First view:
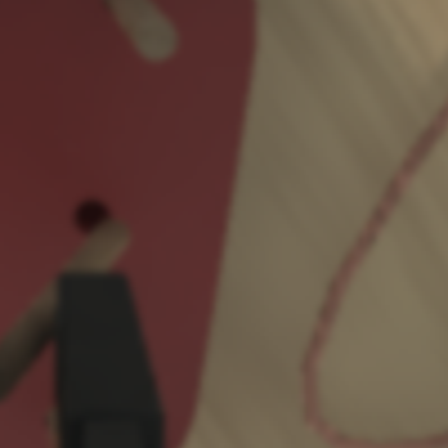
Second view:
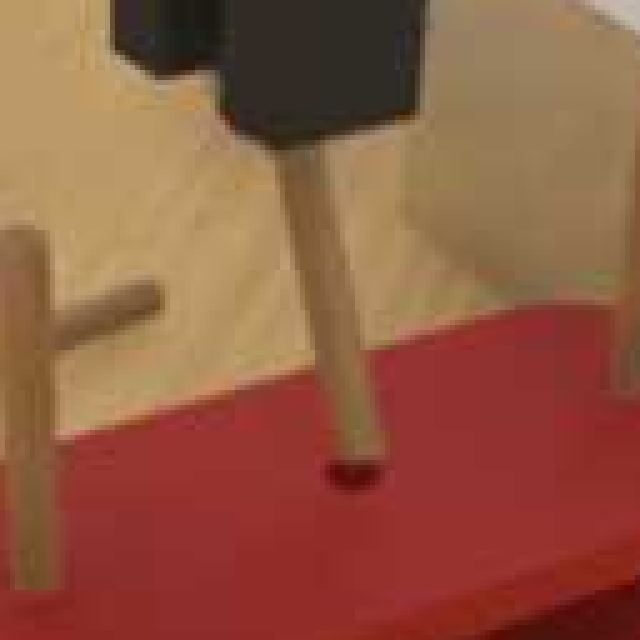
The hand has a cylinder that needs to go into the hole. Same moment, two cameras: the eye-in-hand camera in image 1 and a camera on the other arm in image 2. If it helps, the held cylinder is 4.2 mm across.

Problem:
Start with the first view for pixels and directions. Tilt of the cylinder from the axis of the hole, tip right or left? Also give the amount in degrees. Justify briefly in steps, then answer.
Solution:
Tip at (113, 235)
30 mm back along its center line: (38, 326)
If it were straight, that would be at (144, 327)
The difference has a component of 101.7 px left
At about 9.58 px/mm, that's 101.7 / 9.58 = 10.6 mm
Its rear end leans asin(10.6 / 30) = 21° that way, so its tip points right
Answer: 21° right

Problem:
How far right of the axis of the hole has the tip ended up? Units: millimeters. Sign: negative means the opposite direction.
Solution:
1.9
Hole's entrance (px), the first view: (92, 217)
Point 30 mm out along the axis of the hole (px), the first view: (118, 304)
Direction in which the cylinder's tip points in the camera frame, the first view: [0.32, -0.29, 0.90]
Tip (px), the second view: (362, 452)
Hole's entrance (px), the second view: (353, 473)
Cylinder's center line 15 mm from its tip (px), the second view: (324, 278)
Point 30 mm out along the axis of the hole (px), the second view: (368, 157)
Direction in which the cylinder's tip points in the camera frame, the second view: [0.19, 0.93, 0.31]
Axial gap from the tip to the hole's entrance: 4.0 mm
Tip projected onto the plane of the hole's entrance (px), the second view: (360, 491)
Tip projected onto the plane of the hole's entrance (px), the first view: (110, 225)
